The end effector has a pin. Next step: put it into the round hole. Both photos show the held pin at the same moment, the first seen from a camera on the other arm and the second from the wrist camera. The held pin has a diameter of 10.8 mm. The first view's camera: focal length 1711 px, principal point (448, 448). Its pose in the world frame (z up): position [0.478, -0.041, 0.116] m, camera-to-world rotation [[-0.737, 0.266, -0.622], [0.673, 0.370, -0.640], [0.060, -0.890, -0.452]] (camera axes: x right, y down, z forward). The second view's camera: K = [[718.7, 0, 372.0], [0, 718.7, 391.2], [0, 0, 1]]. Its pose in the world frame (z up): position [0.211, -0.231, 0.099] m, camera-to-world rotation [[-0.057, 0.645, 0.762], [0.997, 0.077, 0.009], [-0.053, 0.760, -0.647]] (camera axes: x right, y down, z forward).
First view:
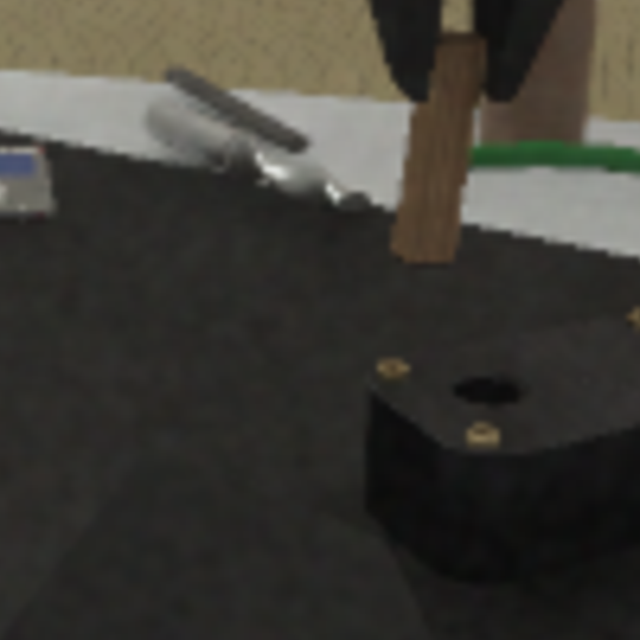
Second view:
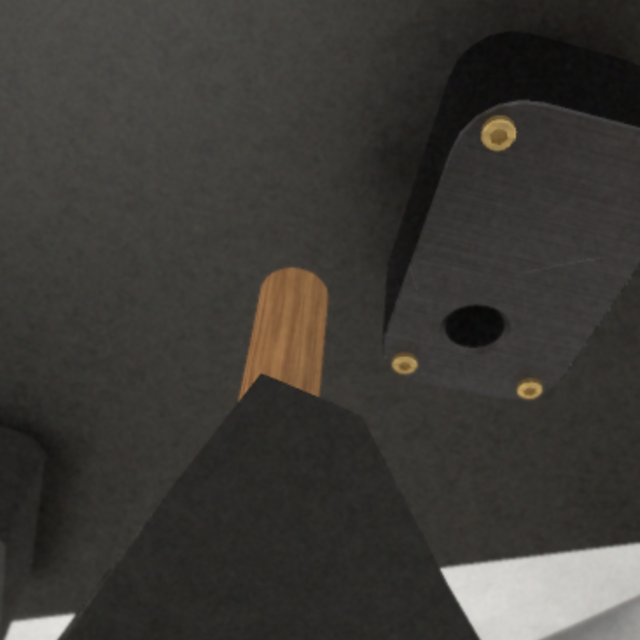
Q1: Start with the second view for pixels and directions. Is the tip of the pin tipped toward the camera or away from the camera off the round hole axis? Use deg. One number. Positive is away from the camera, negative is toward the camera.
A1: +5
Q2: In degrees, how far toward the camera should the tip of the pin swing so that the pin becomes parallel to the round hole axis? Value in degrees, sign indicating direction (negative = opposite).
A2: +5
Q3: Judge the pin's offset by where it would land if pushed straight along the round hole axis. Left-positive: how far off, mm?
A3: 31.4 mm
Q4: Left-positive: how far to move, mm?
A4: -31.4 mm
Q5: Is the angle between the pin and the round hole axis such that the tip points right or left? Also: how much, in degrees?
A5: left, 2 degrees
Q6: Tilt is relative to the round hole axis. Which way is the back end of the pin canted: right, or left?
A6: It's canted right.
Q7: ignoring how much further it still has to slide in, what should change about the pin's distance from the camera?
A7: make it farther
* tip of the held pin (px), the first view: (422, 257)
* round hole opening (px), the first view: (488, 387)
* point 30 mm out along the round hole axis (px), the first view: (502, 204)
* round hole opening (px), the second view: (474, 331)
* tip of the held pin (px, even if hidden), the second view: (294, 292)
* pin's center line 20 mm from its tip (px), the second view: (282, 378)
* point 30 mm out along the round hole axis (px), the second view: (482, 465)
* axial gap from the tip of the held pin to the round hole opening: 8.7 mm
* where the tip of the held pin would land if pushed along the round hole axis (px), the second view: (301, 258)
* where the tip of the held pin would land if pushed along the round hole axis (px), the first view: (419, 303)
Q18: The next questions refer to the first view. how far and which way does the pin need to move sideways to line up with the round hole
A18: 12.2 mm right
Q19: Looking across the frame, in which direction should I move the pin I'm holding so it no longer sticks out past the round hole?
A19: To the right.
